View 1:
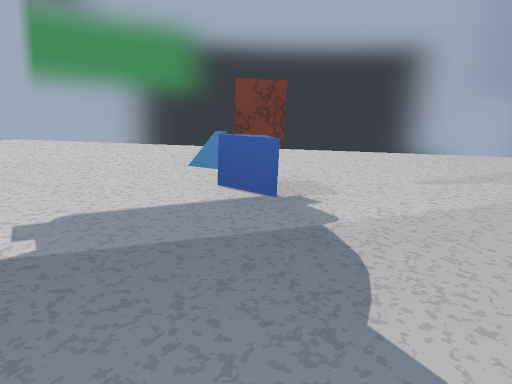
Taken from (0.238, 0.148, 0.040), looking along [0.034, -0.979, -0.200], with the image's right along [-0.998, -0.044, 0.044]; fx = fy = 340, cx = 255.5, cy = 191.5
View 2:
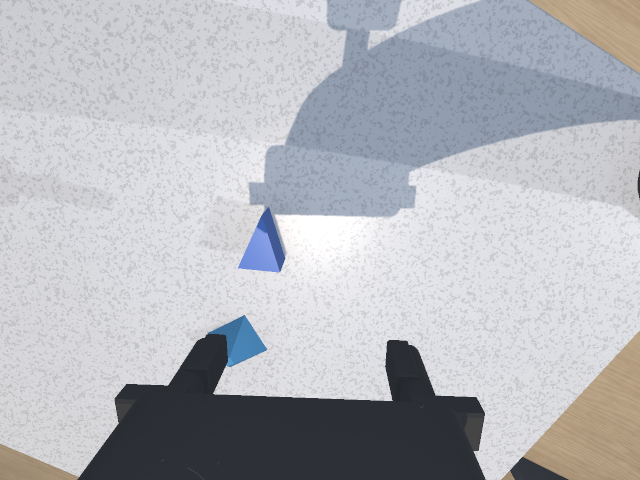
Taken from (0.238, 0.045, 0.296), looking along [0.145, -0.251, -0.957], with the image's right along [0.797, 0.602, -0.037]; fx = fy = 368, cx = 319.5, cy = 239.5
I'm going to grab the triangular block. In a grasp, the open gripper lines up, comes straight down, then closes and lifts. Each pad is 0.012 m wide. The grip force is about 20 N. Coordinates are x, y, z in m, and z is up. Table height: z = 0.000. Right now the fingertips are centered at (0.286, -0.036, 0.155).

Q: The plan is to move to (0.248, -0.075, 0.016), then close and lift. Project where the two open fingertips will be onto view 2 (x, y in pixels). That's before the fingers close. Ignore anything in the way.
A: (210, 258) and (295, 261)

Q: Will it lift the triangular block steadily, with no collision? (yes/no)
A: yes

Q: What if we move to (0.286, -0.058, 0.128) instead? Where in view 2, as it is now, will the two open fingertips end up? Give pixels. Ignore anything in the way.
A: (219, 347) and (352, 351)

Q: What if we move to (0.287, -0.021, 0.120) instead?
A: (263, 292) and (397, 296)

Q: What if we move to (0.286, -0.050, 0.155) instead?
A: (210, 369) and (365, 375)

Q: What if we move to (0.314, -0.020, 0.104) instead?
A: (308, 305) and (431, 309)

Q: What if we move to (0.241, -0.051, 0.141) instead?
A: (139, 300) and (287, 304)

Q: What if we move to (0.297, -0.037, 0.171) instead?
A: (239, 386) and (412, 393)
